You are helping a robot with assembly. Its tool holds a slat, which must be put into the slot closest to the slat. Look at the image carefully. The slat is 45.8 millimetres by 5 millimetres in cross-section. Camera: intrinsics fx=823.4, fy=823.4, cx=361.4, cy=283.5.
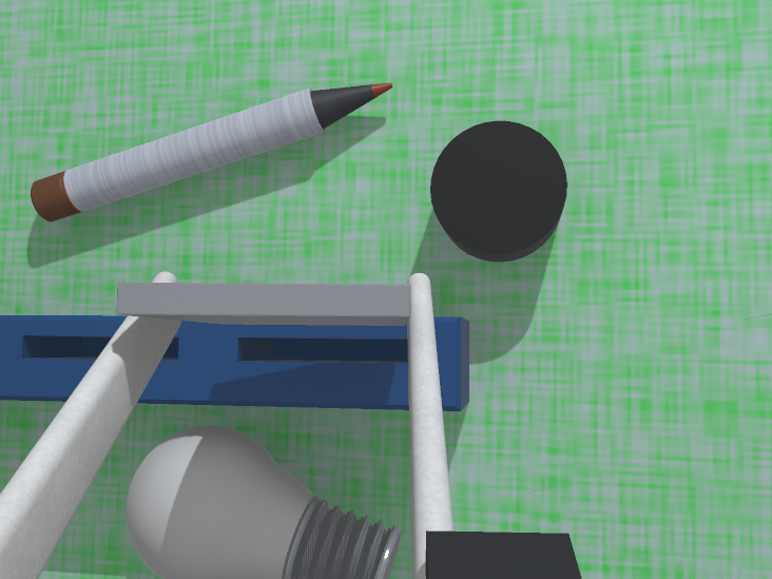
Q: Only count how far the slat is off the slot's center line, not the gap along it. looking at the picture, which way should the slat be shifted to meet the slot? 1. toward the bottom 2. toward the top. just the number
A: 1
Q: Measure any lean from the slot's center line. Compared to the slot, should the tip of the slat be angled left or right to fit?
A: Right.
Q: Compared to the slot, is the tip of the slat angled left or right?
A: Left.
